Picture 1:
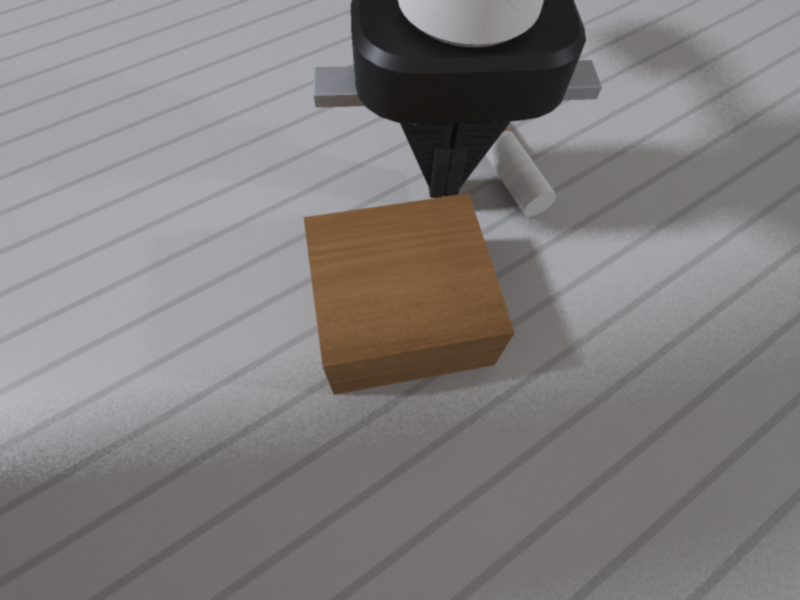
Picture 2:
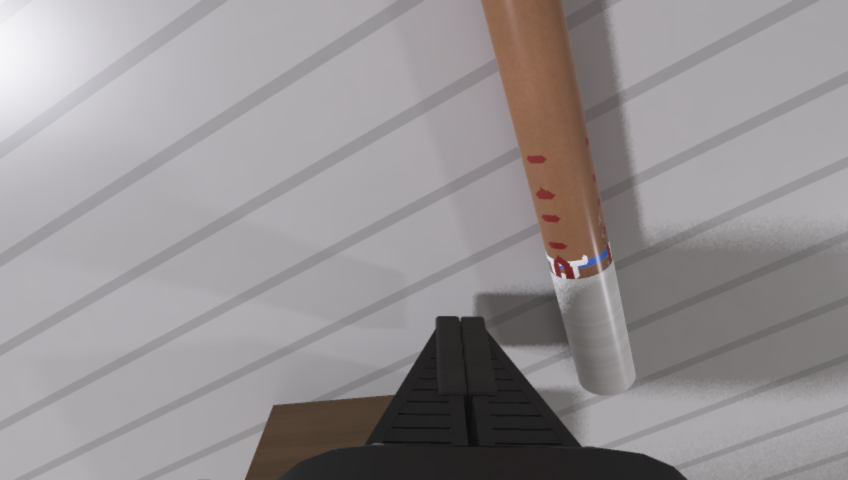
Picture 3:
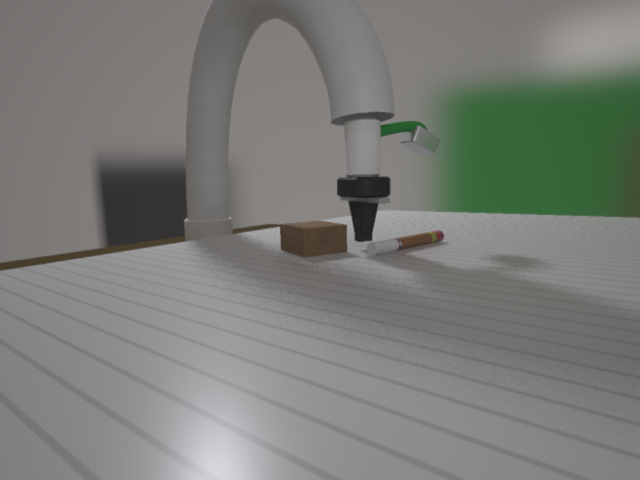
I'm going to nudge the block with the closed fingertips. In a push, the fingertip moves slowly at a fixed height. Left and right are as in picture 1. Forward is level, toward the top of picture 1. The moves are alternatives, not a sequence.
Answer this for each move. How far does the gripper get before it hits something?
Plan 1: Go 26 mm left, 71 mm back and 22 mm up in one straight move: About 21 mm
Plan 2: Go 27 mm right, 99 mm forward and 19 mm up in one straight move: All the way
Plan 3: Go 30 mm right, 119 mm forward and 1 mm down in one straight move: About 36 mm
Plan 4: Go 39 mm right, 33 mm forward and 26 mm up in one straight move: All the way
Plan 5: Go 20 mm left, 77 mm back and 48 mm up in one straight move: About 21 mm
